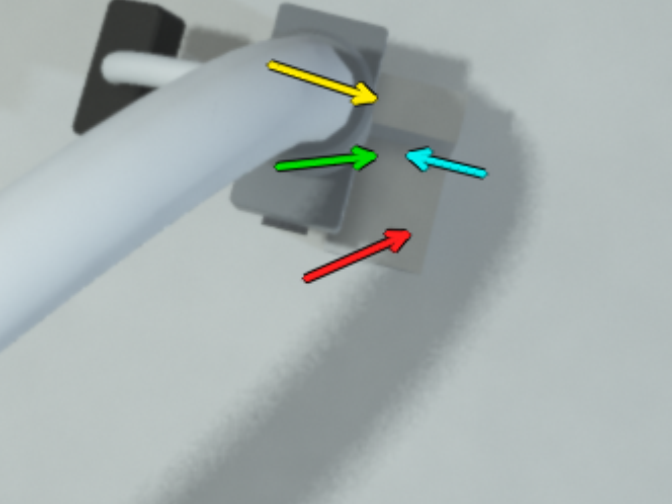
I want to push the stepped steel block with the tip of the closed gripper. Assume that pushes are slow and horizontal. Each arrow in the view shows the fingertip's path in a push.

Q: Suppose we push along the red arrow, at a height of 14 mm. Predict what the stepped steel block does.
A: It slides, and turns counterclockwise by about 20° (seen from above).

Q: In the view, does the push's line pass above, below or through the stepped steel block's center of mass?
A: Below it

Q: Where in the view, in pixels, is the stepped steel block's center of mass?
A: (400, 149)

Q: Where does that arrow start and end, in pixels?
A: From (306, 278) to (405, 234)
